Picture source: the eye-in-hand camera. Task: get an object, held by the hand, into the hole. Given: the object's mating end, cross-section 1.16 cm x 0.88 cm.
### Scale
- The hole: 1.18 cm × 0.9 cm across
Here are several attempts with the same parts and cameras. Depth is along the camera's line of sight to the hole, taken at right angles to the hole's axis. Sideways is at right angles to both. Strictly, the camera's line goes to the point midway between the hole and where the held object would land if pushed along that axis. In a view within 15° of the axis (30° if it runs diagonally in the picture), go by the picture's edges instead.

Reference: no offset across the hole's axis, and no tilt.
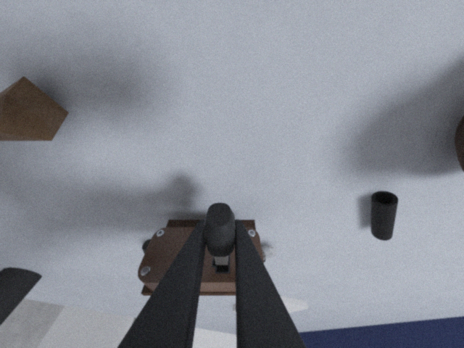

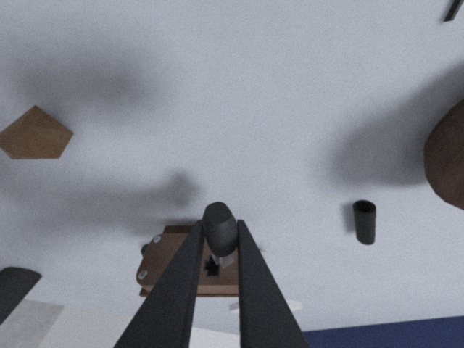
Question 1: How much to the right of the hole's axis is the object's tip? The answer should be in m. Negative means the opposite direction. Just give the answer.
0.0064
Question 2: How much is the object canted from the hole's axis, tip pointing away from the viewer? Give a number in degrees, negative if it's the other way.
-3.2
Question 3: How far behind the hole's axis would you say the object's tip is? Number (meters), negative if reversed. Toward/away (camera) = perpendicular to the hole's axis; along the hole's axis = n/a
-0.0045
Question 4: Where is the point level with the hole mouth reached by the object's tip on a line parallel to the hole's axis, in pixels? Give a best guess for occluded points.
(224, 270)

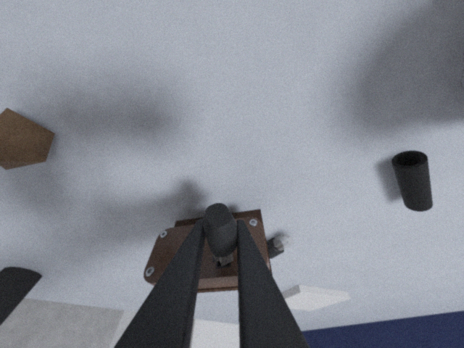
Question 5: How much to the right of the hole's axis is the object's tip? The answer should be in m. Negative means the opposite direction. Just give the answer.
0.0000
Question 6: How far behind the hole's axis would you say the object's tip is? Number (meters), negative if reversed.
0.0000
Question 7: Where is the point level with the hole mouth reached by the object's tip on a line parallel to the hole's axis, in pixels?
(223, 254)

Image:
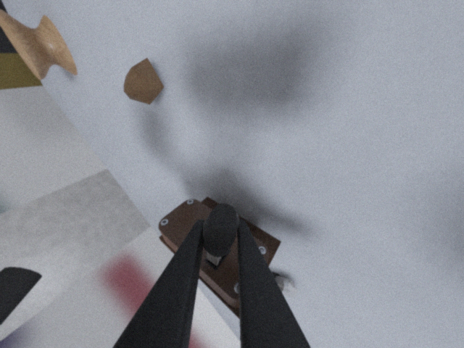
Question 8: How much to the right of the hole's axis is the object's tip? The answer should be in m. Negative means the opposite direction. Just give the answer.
0.0000
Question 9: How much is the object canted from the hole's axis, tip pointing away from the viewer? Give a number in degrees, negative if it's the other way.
2.8
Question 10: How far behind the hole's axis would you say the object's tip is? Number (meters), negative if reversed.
-0.0001
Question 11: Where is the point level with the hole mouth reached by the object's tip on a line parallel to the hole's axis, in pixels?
(218, 255)

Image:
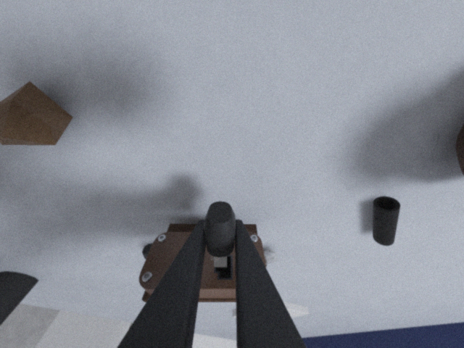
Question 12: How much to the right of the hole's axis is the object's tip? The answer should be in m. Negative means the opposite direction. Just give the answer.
-0.0020
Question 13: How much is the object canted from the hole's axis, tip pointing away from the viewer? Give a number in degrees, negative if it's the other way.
-2.4
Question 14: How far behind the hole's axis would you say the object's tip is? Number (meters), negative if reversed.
0.0013
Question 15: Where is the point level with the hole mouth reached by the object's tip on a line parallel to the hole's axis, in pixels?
(221, 264)

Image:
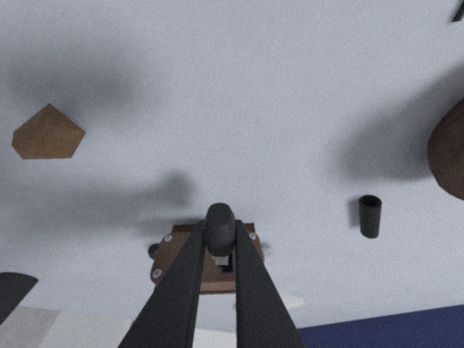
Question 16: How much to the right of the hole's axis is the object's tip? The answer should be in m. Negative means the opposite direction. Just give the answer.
-0.0027
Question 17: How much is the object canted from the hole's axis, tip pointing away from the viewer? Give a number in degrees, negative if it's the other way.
0.0
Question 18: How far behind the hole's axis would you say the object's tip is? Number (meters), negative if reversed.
-0.0034
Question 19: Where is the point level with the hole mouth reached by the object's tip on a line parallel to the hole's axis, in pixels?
(223, 268)

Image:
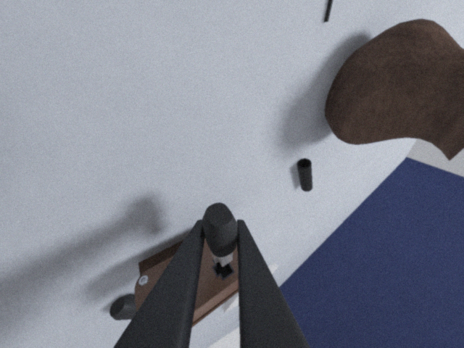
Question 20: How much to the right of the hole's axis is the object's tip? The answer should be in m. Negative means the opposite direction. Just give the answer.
0.0000
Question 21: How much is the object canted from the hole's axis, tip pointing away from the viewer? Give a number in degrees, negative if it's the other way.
-0.3
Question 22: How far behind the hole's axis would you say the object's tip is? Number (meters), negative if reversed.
0.0000
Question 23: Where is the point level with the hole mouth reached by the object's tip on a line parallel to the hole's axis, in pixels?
(223, 265)
